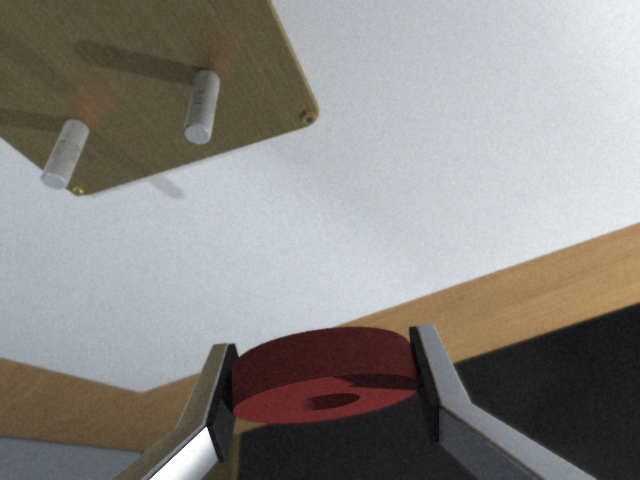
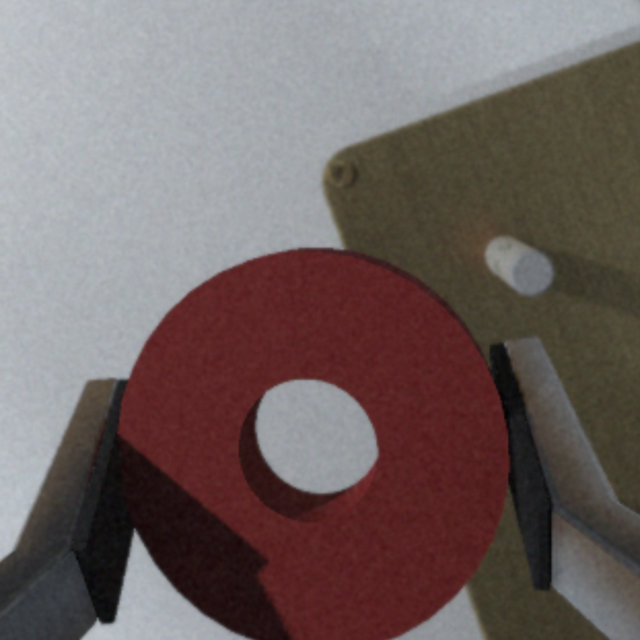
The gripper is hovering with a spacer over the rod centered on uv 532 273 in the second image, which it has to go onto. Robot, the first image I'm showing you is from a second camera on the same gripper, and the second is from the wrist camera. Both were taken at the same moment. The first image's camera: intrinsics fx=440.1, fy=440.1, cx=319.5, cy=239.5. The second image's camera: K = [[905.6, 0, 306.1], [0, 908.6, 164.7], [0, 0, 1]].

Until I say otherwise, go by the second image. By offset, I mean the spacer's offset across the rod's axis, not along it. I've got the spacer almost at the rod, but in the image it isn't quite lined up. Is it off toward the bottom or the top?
bottom

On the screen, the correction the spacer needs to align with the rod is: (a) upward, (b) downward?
(a) upward

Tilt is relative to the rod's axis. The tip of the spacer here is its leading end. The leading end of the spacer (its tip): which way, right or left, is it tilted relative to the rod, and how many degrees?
Right, 5.9°

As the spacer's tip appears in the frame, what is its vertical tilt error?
Tip tilted down

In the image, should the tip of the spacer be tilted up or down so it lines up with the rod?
up

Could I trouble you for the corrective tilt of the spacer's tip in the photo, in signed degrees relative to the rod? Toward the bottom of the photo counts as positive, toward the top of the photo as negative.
-3.1°

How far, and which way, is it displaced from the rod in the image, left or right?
40.7 mm left

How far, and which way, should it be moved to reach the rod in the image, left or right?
40.7 mm right
